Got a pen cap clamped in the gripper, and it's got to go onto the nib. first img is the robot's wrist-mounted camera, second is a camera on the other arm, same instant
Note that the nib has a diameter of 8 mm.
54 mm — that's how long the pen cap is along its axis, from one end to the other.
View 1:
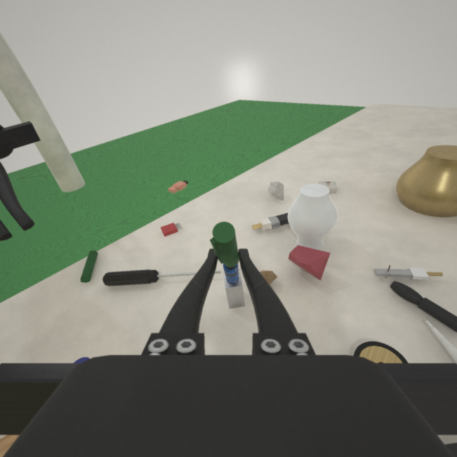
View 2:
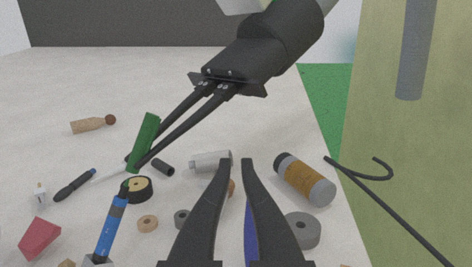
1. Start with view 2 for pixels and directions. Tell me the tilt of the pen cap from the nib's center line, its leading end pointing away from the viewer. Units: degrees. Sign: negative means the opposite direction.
2
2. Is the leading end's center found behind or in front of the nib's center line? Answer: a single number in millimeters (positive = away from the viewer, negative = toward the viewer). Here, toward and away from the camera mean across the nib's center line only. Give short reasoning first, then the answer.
View 2: leading end at [131, 171], nib at [128, 178]
View 1: leading end at [230, 259], nib at [229, 259]
Let g be the gap along the axis, d the offset away from view 2's camera, and s the offset to the right in view 2
s ≈ 0.6 mm
In view 2 it looks 6.7 mm out along the axis: 0.97 g + 0.26 d = 6.7
In view 1 it looks 0.9 mm across the axis (right is positive): 0.8 d - 0.6 s = 0.9
Solving: g = 6.5 mm, d = 1.6 mm
Final answer: 1.6
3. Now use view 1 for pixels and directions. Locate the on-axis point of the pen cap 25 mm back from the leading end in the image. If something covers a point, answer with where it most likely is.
[228, 248]
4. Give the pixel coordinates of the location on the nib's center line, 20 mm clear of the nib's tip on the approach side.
[228, 252]
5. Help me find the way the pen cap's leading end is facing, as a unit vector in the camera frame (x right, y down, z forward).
[0.08, 0.38, 0.92]
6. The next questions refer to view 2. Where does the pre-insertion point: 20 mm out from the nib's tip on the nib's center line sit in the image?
[136, 157]
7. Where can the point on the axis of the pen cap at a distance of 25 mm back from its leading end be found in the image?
[141, 145]
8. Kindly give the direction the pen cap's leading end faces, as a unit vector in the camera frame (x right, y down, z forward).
[-0.36, 0.93, 0.05]
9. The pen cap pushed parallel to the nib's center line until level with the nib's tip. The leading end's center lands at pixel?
[129, 178]
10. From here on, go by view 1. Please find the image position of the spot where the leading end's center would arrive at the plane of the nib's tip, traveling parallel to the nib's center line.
[231, 261]
